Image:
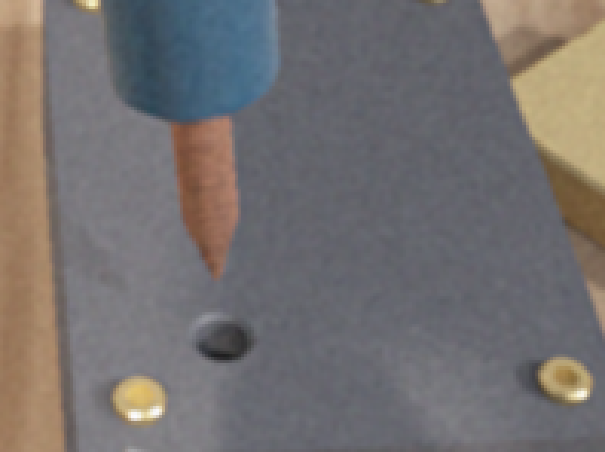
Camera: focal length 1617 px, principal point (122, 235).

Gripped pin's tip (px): (216, 276)
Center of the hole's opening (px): (221, 337)
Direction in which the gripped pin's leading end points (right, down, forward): [0.12, 0.74, 0.66]
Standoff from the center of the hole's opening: 11.3 mm
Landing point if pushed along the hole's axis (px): (206, 362)
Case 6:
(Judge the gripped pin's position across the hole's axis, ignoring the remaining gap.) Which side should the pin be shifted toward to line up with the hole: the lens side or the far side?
the far side
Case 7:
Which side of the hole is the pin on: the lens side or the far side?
the lens side
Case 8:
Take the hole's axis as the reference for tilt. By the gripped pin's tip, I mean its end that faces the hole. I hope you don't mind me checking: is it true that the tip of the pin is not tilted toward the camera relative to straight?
No
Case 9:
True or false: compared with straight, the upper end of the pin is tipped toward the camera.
False
